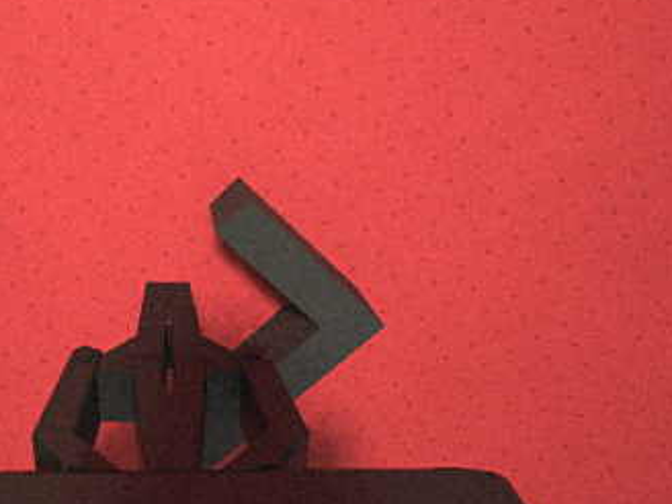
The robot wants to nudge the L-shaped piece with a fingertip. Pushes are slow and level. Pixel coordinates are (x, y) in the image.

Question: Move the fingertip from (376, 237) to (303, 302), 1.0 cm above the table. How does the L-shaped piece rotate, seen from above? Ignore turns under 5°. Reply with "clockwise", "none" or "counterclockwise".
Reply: none
